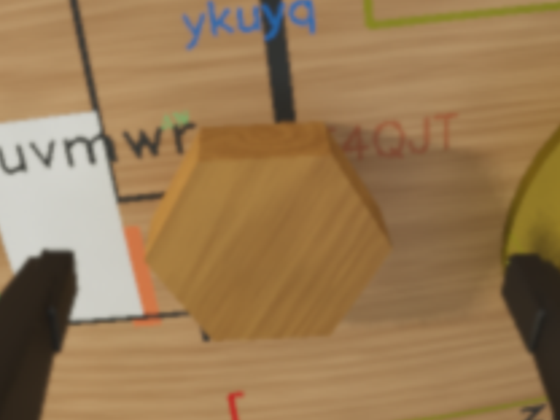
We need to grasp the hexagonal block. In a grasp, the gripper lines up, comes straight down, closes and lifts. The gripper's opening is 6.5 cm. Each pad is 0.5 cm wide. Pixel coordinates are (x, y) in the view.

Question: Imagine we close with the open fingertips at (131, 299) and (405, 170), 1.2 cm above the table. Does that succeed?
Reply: Yes
